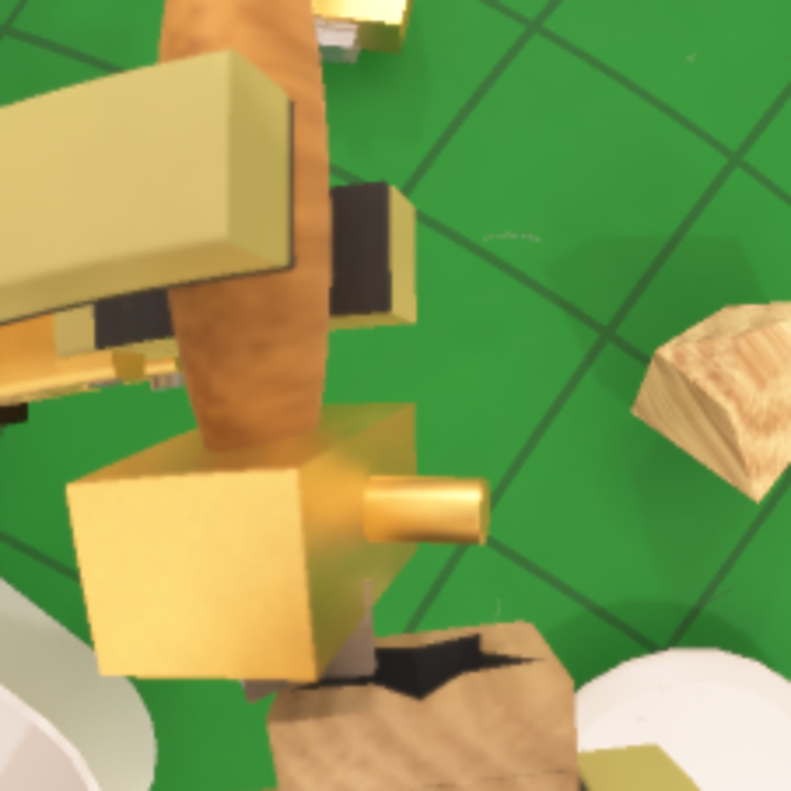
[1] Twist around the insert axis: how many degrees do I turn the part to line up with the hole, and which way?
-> 15°, counterclockwise
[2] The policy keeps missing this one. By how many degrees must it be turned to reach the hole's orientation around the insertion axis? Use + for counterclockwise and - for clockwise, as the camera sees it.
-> 15°
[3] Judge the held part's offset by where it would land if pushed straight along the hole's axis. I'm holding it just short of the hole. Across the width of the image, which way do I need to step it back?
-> To the right.
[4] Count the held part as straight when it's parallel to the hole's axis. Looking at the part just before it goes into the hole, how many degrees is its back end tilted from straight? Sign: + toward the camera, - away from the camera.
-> +9°
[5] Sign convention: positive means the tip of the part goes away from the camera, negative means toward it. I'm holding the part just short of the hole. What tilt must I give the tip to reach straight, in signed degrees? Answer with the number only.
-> -9
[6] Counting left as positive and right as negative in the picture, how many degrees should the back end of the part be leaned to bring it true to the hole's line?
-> 3°
